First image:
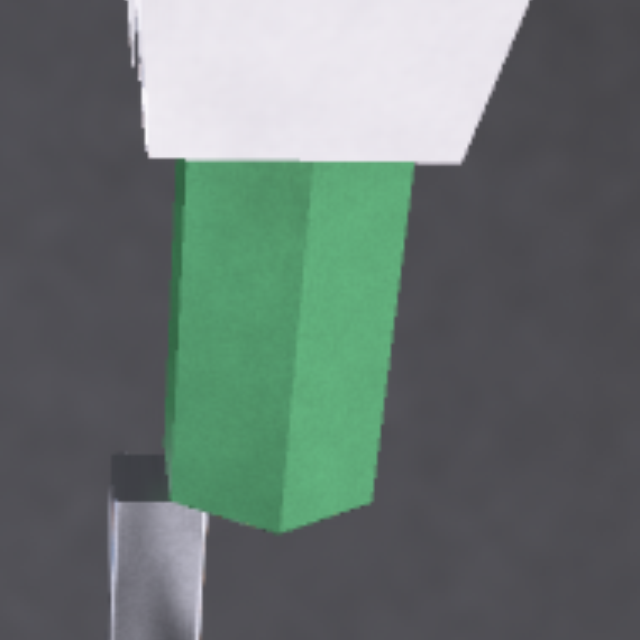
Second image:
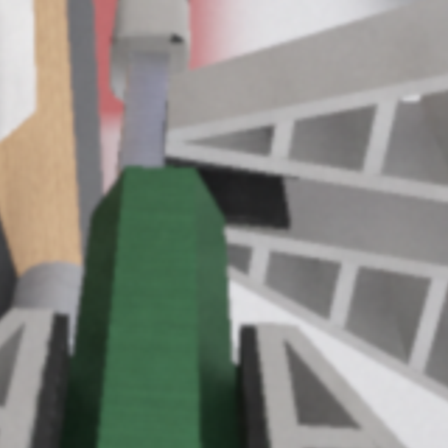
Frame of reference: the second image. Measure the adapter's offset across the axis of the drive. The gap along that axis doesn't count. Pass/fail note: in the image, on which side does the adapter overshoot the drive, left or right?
Right
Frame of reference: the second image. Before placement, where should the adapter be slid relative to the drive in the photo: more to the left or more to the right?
It should be slid more to the left.
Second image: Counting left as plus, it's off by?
-2 mm
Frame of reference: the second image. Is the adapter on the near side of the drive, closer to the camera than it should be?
Yes
